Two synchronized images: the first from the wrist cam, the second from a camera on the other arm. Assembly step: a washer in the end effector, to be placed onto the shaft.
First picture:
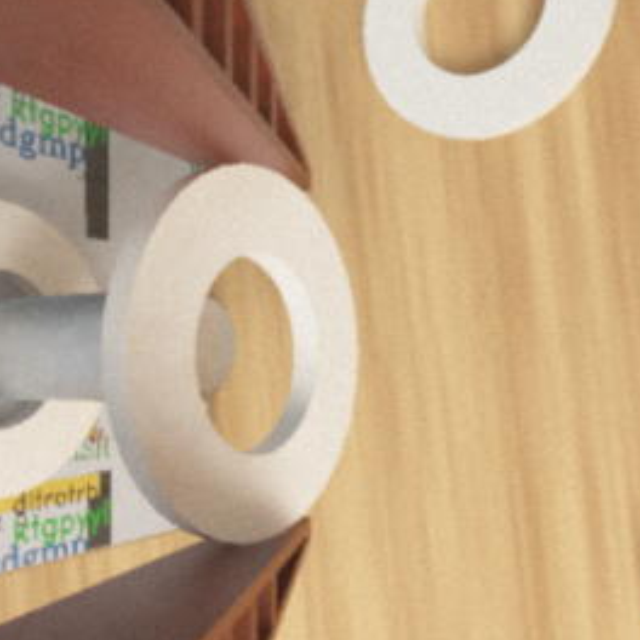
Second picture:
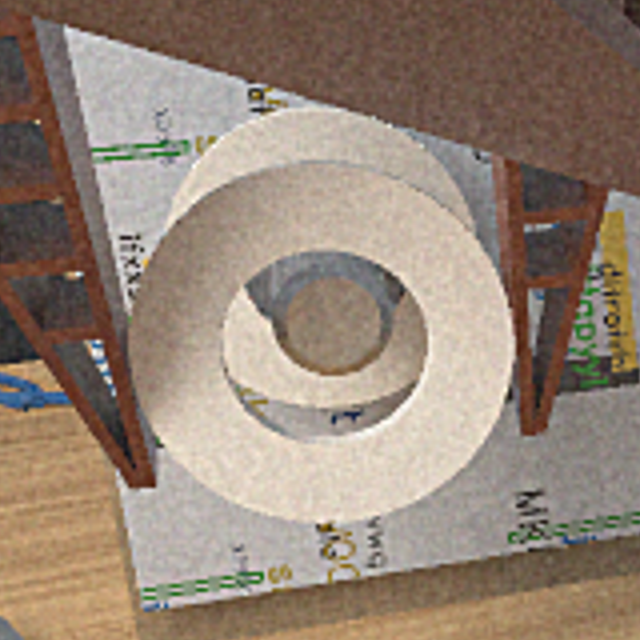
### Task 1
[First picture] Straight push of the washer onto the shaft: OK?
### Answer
Yes. It's lined up and straight, so guide it straight on.
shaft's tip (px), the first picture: (207, 345)
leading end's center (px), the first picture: (237, 353)
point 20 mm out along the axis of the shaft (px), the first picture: (321, 342)
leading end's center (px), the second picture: (327, 342)
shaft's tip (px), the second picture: (333, 322)
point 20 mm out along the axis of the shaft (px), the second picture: (338, 354)
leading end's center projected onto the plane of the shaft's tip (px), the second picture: (326, 335)
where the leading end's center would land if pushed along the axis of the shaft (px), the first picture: (215, 354)
